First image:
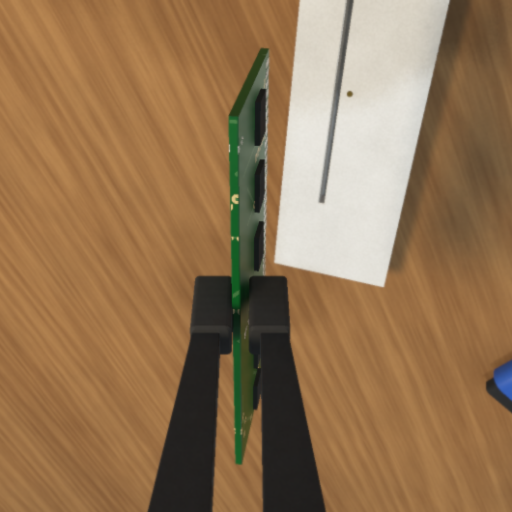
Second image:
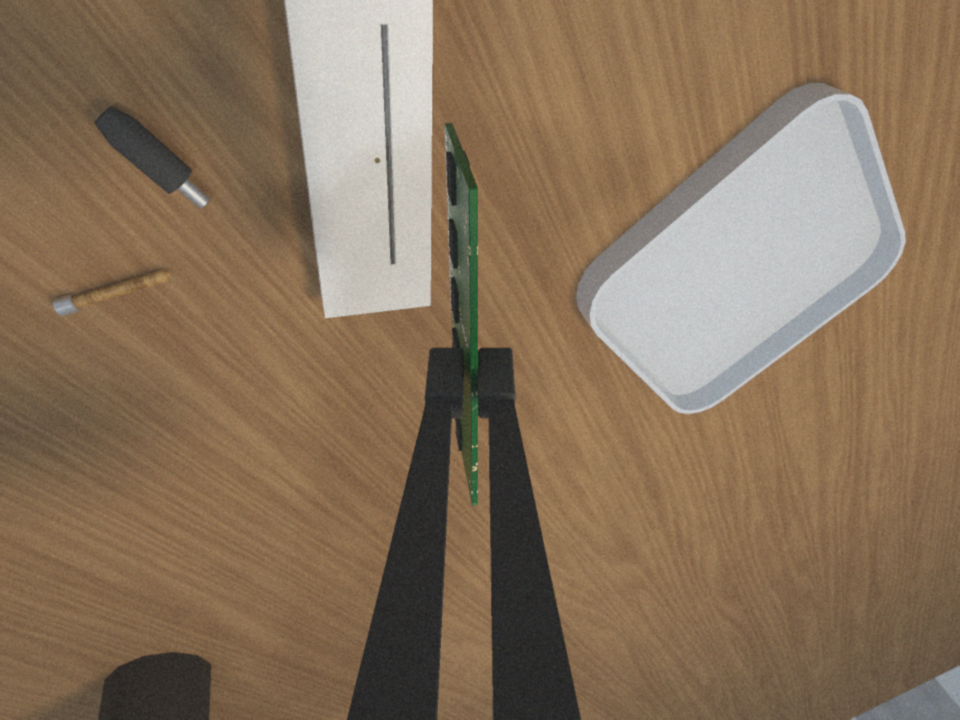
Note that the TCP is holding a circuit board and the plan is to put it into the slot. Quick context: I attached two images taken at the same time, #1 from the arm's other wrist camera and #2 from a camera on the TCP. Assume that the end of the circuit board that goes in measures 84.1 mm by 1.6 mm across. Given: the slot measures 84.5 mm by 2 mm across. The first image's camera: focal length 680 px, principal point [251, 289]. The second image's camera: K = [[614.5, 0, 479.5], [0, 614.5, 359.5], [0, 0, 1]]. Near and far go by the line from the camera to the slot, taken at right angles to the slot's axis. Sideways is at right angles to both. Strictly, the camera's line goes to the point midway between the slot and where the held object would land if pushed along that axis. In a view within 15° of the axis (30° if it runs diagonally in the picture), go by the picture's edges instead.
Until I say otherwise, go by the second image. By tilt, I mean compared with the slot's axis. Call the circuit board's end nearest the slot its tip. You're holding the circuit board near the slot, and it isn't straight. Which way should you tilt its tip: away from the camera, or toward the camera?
toward
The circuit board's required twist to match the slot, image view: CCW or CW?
CW
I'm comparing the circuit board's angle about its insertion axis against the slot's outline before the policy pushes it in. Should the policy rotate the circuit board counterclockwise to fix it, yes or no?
No.
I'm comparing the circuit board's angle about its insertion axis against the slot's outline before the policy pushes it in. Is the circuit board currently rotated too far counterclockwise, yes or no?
Yes.
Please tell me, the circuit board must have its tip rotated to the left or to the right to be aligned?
To the left.
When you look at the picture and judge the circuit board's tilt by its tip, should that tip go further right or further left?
The tip should go further left.
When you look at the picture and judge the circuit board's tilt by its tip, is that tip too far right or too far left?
The tip is too far right.
